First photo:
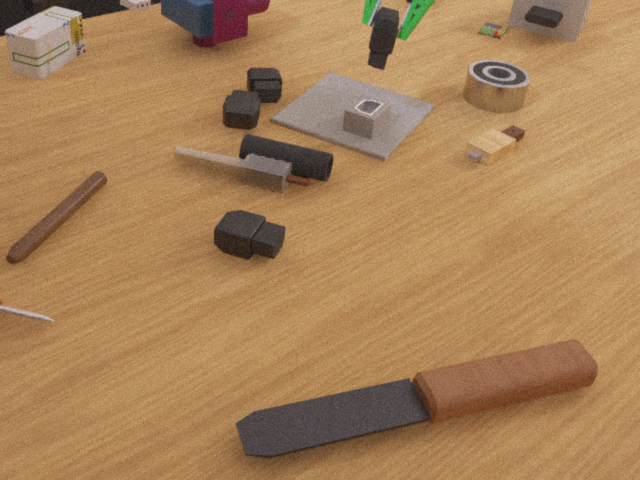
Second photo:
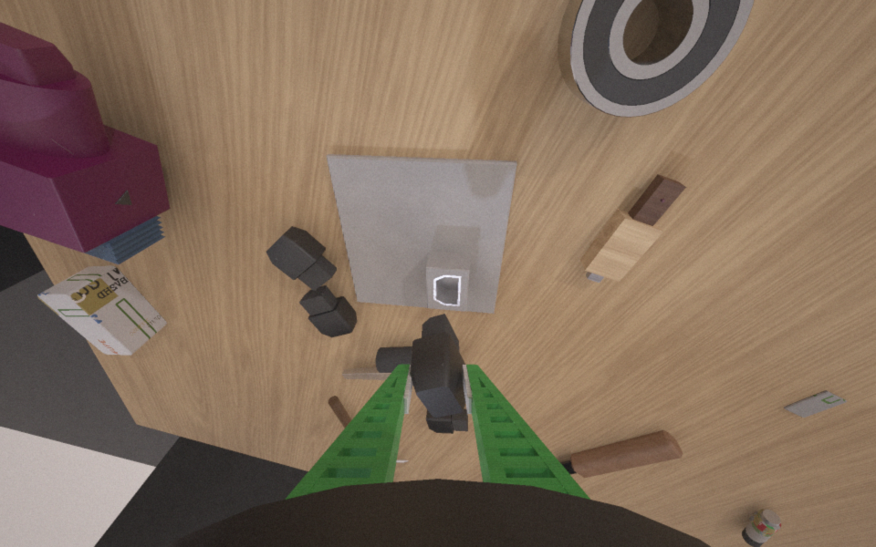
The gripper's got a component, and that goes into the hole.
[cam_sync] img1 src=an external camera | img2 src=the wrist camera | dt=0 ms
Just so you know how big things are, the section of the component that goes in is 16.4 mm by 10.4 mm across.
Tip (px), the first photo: (376, 62)
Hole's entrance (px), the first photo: (368, 106)
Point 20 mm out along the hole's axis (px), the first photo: (372, 76)
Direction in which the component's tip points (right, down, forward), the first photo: [-0.20, 0.74, 0.64]
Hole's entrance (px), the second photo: (447, 290)
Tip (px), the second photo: (439, 330)
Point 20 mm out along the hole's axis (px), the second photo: (442, 320)
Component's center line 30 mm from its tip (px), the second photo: (440, 400)
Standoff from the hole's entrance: 28 mm
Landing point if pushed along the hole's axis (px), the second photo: (446, 285)
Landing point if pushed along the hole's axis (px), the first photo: (370, 104)
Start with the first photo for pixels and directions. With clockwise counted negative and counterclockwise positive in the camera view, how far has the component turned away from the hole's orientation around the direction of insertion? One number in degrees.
+21°
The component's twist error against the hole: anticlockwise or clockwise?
The twist error is anticlockwise.
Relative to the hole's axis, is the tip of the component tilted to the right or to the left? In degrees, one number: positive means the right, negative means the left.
-7
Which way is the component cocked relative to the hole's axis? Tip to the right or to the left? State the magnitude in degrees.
Left, 7°
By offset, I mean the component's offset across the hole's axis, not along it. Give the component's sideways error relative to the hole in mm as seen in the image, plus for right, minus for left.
+1 mm
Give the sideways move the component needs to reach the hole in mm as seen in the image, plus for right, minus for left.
-1 mm
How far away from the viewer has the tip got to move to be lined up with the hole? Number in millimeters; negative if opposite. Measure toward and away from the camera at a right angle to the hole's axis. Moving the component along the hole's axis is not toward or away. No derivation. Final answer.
-3
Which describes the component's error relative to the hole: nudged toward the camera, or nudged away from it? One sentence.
It's nudged away from the camera.
